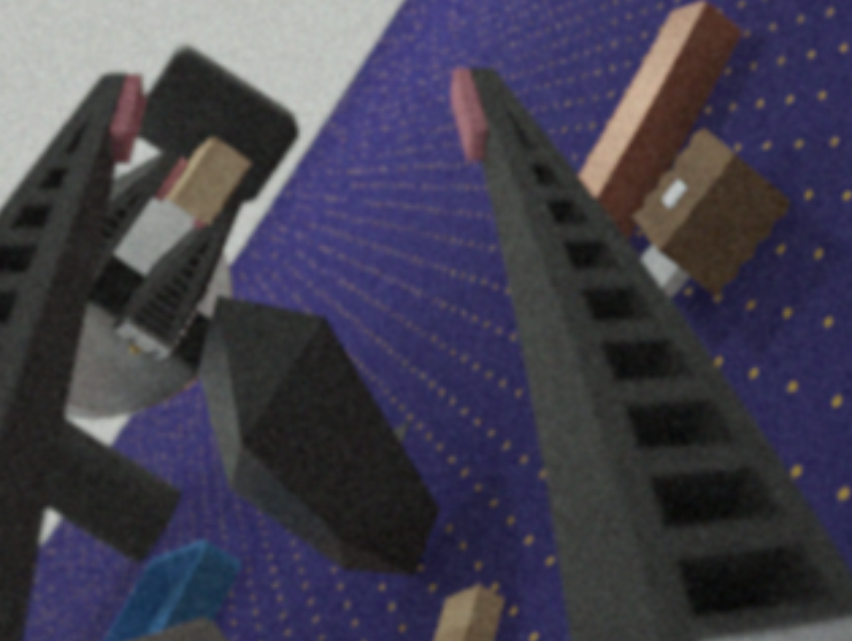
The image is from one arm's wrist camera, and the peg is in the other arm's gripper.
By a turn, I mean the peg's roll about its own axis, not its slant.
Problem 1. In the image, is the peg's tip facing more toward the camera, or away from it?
Toward
